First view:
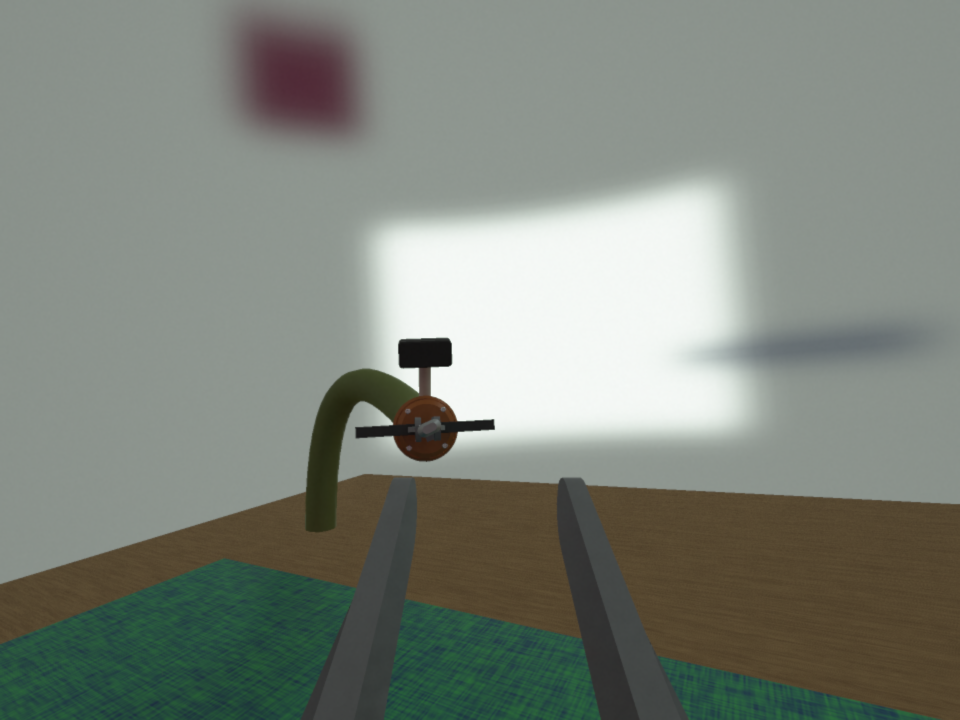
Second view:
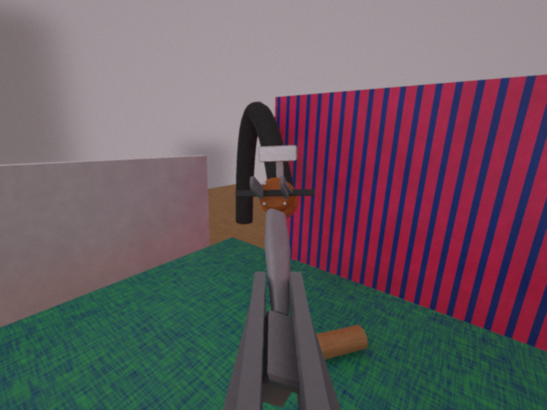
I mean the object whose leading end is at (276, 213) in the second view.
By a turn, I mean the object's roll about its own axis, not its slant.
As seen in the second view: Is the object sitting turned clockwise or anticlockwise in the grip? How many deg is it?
22.6° clockwise
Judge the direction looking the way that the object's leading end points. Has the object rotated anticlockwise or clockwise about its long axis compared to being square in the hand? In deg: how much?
22.6° clockwise
